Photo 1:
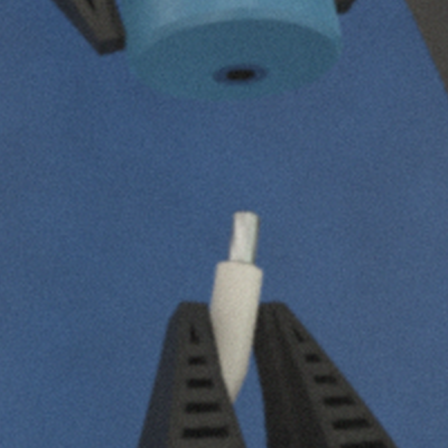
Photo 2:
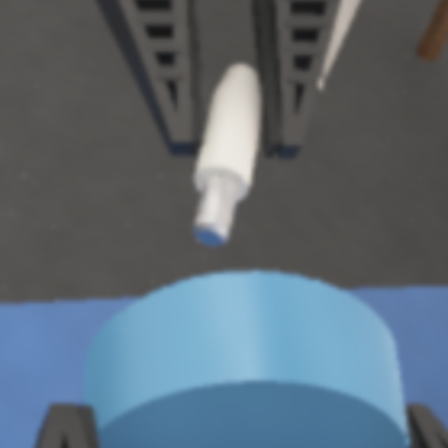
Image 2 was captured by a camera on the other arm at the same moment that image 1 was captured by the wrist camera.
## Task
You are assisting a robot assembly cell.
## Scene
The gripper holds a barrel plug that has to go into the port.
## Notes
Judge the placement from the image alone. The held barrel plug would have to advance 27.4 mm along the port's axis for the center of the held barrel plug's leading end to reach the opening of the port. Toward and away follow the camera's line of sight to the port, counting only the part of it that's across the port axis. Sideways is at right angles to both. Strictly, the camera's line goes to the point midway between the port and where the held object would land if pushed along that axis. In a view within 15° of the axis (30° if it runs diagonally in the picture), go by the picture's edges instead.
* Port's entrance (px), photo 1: [240, 74]
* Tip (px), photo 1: [247, 213]
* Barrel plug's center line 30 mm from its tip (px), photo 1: [223, 370]
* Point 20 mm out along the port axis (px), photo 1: [251, 173]
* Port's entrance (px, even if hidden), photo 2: [215, 384]
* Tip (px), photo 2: [210, 237]
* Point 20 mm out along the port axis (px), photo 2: [208, 269]
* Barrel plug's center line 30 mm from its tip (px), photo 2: [237, 102]
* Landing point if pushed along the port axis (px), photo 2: [220, 390]
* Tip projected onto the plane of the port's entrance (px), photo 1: [233, 77]
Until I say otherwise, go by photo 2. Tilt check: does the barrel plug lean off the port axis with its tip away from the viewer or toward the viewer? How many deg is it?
Away, 1.4 degrees
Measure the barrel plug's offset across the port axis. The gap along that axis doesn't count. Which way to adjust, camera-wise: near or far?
Near.
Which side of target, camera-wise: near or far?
Far.
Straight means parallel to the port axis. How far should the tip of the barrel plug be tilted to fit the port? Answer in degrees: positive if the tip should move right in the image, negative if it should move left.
+13.9°
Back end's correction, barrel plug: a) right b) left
b
